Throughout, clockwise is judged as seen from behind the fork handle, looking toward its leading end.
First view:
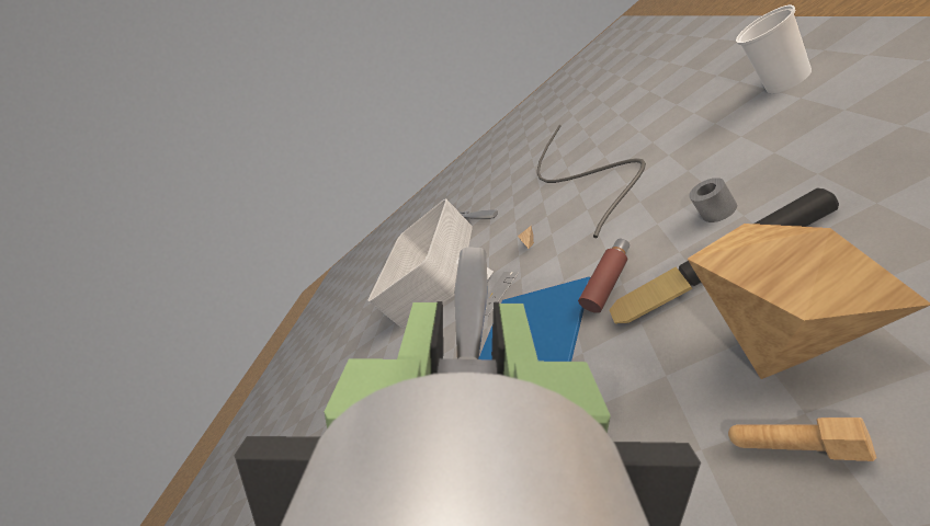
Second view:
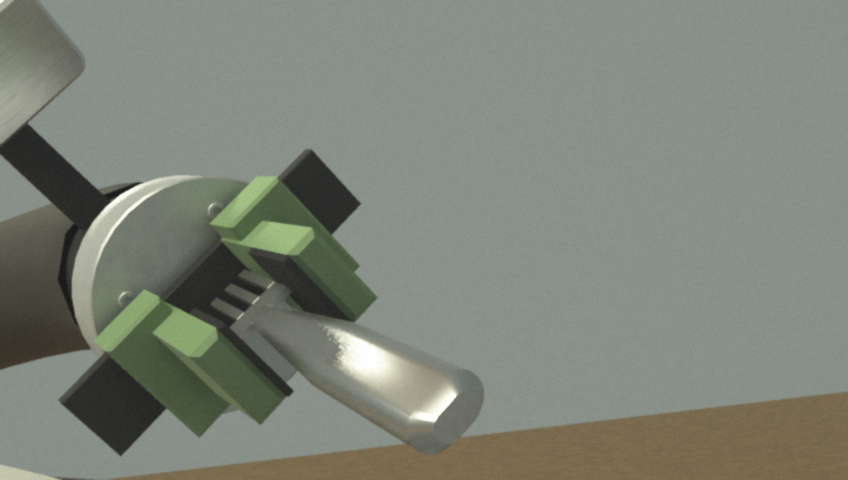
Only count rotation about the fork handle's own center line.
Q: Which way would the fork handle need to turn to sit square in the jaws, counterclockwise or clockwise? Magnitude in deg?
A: 0 deg
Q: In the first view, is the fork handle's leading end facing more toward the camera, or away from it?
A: away
